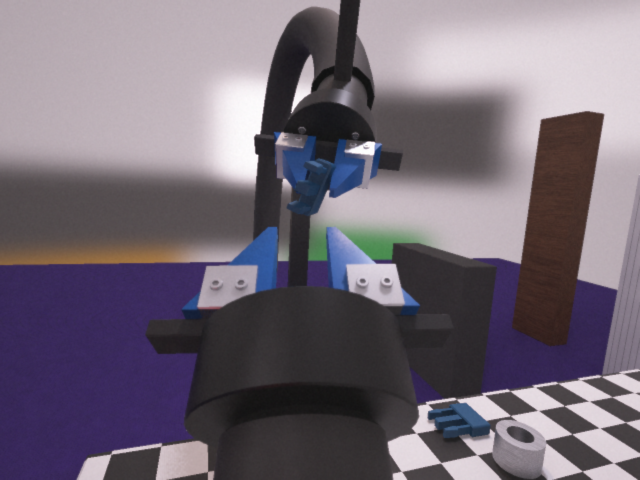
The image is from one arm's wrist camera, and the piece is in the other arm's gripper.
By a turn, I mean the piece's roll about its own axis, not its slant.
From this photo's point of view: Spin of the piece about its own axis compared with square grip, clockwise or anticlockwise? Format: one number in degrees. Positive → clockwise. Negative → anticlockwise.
+17
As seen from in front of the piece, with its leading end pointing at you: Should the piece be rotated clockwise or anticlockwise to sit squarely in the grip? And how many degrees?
Anticlockwise, 17°
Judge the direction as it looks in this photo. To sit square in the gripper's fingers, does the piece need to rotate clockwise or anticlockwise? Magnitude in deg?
Anticlockwise, 17°
